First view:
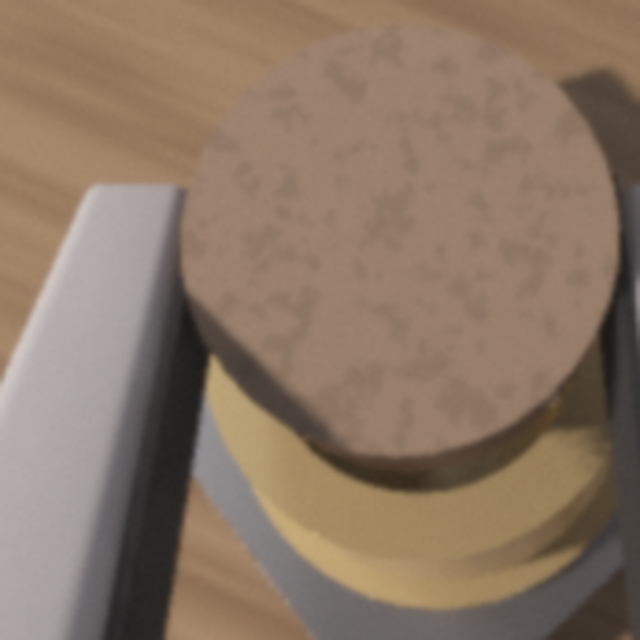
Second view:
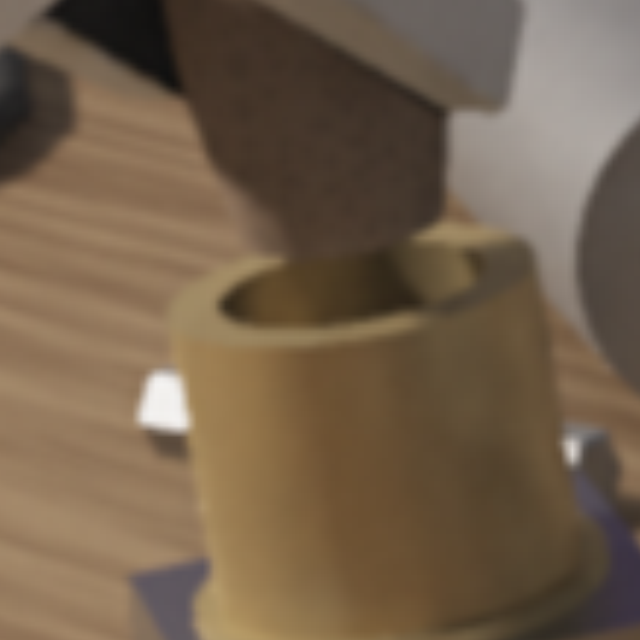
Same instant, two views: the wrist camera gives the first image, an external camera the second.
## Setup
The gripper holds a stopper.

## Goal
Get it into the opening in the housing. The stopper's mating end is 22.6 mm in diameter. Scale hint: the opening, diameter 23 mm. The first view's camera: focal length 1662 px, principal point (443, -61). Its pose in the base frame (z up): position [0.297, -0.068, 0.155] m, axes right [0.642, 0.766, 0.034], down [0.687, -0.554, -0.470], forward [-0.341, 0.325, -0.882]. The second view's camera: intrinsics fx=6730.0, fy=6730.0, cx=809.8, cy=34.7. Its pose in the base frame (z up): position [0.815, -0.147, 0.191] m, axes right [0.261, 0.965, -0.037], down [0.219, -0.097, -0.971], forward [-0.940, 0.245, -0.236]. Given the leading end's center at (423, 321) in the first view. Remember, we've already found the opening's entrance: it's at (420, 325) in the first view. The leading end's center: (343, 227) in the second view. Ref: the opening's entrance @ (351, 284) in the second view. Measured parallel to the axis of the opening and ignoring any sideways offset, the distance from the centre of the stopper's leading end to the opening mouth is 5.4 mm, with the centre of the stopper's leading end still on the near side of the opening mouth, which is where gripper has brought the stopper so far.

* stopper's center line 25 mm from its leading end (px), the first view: (399, 228)
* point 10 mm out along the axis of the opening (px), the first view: (410, 295)
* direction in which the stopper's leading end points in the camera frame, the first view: [0.04, 0.41, 0.91]
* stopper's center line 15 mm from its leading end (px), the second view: (315, 57)
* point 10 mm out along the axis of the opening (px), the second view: (332, 172)
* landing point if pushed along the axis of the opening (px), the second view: (353, 287)
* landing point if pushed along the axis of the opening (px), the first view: (428, 335)

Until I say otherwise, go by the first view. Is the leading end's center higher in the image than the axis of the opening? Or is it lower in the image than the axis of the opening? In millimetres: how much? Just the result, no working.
lower, 0.8 mm

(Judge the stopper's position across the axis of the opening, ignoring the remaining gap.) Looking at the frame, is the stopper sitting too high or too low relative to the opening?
Too low

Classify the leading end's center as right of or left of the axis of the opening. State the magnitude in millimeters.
right, 0.6 mm
